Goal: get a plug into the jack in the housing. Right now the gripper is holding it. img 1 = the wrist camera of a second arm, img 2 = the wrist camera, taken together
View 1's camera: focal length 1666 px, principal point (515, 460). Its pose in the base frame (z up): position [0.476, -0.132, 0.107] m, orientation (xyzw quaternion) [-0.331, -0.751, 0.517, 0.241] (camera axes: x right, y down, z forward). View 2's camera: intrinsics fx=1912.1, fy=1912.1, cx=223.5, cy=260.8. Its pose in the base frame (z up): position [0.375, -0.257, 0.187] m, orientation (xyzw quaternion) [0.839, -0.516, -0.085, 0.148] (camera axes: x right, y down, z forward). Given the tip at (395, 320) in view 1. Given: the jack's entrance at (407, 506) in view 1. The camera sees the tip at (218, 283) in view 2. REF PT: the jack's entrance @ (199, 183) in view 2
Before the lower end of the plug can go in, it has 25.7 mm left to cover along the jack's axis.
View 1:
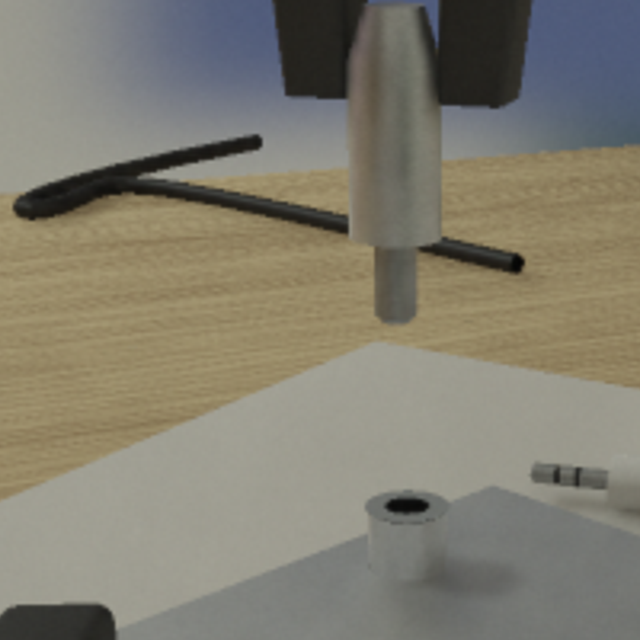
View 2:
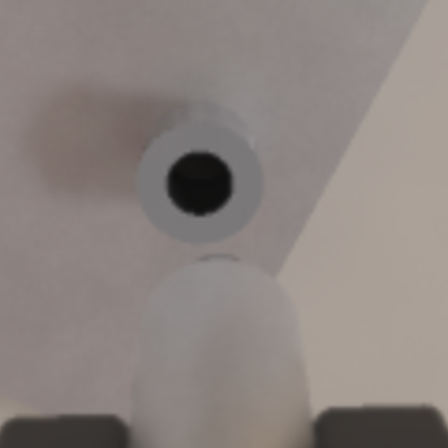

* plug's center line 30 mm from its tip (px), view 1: (394, 85)
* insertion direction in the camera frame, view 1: [-0.02, 0.94, 0.35]
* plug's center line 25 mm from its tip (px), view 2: (221, 417)
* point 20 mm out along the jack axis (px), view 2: (199, 258)
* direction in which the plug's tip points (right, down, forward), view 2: [-0.01, -0.34, 0.94]
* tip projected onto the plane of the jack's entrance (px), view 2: (216, 183)
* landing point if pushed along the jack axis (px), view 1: (396, 504)
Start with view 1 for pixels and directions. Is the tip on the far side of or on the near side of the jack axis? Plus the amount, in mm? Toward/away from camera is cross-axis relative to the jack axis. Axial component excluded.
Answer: far side, 0.5 mm
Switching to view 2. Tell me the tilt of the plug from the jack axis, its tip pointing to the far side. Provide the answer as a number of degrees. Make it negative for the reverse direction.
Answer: 0
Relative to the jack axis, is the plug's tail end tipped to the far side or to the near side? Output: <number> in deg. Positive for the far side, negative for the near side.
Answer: 0
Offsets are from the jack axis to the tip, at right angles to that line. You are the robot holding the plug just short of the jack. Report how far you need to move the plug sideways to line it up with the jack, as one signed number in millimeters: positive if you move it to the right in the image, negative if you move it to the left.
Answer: -1.5 mm
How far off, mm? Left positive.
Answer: -1.5 mm
